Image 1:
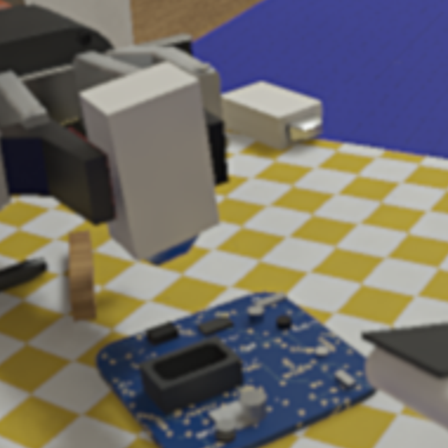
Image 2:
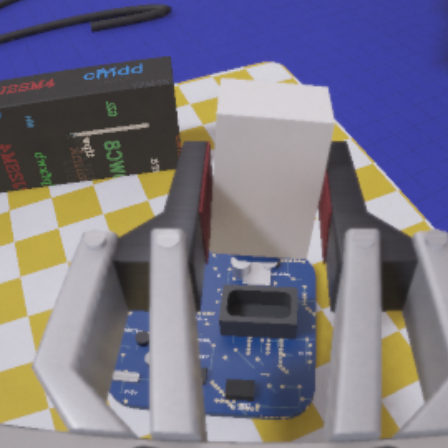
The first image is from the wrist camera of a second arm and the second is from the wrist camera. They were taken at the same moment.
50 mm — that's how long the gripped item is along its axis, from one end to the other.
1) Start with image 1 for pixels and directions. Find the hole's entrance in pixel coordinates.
(190, 361)
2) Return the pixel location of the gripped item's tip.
(169, 255)
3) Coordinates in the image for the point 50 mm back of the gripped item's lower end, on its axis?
(138, 87)
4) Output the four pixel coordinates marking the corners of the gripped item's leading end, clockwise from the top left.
(147, 259), (182, 244), (191, 251), (156, 267)
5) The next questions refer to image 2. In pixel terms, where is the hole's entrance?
(259, 303)
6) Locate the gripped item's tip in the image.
(255, 256)
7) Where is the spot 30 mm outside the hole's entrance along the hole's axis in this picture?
(258, 243)
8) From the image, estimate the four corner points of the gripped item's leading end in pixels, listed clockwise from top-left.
(236, 248), (275, 251), (275, 263), (236, 261)
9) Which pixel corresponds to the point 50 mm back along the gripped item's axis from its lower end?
(275, 100)
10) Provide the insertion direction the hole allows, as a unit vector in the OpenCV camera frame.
[0.00, 0.74, 0.68]
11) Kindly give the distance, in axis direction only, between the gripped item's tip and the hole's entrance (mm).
31.2 mm
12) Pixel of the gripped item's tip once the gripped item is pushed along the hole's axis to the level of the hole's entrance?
(257, 318)
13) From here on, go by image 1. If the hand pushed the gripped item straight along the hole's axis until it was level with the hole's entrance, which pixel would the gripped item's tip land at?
(181, 351)
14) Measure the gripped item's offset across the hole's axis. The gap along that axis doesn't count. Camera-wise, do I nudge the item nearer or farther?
nearer
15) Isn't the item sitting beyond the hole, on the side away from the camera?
Yes
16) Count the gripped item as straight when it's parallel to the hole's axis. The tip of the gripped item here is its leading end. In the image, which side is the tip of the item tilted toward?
Right
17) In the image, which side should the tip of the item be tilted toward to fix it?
Left
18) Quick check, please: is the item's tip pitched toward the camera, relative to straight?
No
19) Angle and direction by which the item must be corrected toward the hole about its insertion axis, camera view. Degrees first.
3° clockwise
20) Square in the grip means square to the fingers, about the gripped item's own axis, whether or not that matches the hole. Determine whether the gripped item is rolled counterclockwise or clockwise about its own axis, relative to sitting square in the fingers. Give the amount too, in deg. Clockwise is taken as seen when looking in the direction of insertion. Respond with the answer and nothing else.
0°
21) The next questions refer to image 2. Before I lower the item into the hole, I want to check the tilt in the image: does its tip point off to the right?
No
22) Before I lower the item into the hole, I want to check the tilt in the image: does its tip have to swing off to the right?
Yes
